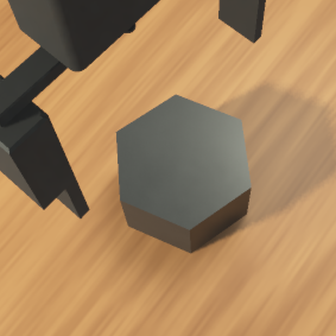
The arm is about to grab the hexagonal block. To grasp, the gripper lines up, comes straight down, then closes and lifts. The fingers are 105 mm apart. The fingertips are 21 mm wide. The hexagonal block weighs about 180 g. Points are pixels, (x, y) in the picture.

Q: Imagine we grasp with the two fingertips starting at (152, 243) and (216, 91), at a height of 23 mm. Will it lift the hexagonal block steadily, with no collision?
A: Yes
